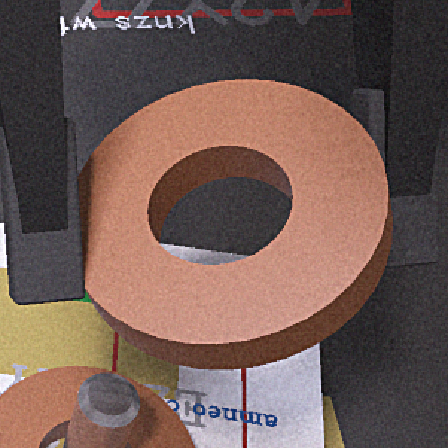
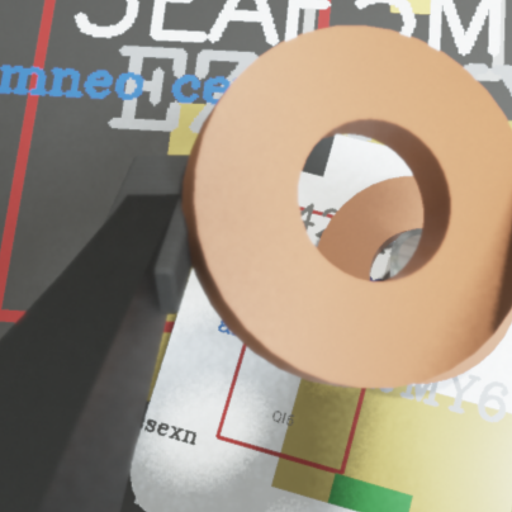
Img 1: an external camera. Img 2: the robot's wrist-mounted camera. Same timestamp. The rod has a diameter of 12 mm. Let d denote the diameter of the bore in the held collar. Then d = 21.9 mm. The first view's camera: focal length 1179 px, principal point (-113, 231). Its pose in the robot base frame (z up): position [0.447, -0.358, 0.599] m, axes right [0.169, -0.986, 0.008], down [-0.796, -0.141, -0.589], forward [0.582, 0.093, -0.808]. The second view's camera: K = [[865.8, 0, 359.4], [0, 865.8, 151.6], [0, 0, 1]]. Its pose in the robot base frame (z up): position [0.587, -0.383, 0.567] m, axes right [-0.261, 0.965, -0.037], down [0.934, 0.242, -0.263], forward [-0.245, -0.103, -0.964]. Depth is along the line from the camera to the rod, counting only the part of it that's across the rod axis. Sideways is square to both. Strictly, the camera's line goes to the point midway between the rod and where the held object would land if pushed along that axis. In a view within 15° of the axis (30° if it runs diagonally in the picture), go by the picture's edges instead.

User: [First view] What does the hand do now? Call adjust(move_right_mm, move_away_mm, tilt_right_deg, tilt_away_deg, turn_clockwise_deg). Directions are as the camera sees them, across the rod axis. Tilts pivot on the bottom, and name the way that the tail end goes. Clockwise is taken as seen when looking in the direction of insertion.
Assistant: adjust(-9.2, -6.2, 21, 11, 0)
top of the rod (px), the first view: (110, 395)
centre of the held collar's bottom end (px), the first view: (228, 233)
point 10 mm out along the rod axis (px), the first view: (119, 370)
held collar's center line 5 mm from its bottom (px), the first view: (222, 216)
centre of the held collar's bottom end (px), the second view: (353, 209)
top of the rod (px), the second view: (420, 256)
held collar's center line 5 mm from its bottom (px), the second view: (366, 203)
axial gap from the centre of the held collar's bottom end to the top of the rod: 50.8 mm
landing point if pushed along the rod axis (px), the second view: (364, 260)
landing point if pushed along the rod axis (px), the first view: (165, 387)
